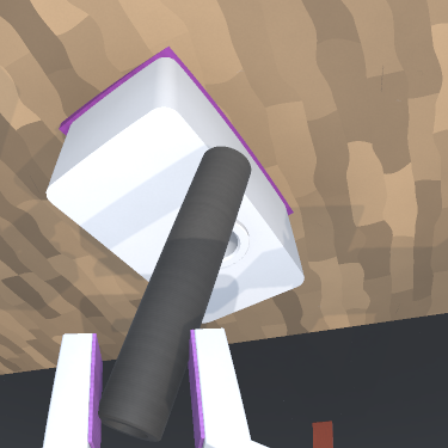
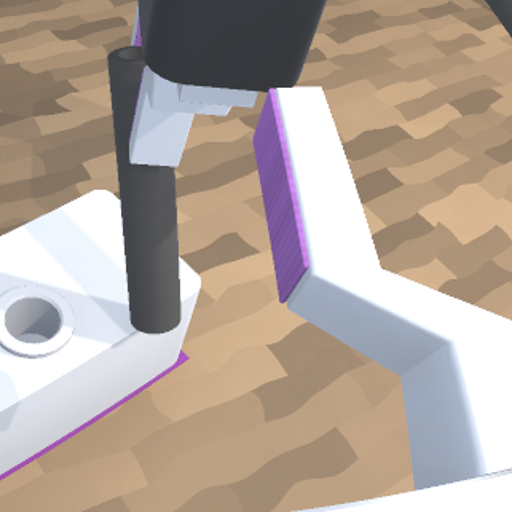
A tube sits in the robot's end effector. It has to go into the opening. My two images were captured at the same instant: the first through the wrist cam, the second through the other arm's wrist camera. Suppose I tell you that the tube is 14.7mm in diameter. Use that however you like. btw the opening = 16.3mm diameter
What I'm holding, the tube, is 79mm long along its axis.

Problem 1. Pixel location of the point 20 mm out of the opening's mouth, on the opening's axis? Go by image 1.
(218, 288)
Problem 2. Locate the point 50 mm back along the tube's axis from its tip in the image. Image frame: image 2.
(145, 162)
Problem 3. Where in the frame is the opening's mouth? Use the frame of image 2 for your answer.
(32, 318)
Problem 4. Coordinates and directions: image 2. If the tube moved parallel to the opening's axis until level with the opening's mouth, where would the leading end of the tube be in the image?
(154, 323)
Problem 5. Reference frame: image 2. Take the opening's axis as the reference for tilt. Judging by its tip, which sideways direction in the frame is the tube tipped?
Right
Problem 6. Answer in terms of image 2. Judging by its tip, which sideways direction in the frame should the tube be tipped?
Left
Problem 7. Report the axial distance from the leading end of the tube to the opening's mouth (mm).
2.7 mm
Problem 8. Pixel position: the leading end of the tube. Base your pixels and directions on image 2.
(155, 318)
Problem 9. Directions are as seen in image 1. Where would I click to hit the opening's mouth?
(215, 245)
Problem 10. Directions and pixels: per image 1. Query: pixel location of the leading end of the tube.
(226, 165)
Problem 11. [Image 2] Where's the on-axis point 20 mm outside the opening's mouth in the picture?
(33, 276)
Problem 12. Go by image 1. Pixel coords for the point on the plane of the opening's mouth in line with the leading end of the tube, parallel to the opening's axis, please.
(225, 160)
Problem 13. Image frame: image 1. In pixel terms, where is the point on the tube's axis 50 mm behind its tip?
(171, 310)
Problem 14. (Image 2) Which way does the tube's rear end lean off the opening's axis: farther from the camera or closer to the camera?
Farther
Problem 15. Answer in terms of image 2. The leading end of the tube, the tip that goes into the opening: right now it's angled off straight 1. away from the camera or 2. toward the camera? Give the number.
2
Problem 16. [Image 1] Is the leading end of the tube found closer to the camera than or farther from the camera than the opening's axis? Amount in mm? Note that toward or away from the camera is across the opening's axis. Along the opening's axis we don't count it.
Closer, 34.8 mm
